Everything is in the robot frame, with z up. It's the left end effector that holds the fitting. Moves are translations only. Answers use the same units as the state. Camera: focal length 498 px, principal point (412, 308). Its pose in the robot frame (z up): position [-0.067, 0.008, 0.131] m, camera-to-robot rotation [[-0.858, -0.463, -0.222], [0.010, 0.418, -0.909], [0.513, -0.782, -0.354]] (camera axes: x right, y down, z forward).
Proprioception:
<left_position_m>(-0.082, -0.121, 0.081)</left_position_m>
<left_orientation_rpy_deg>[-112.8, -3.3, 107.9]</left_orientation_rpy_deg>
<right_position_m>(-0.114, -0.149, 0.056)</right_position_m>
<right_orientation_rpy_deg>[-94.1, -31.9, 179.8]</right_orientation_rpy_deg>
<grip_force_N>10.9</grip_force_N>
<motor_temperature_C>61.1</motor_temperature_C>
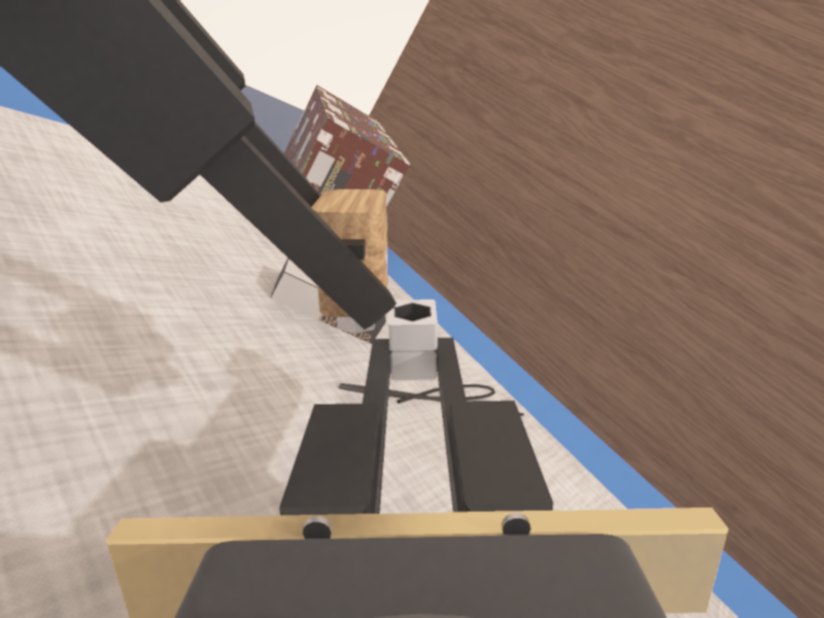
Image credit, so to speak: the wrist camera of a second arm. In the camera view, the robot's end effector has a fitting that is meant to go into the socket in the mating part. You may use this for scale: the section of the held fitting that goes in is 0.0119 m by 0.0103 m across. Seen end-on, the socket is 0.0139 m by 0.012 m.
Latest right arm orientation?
[-94.1, -31.9, 179.8]
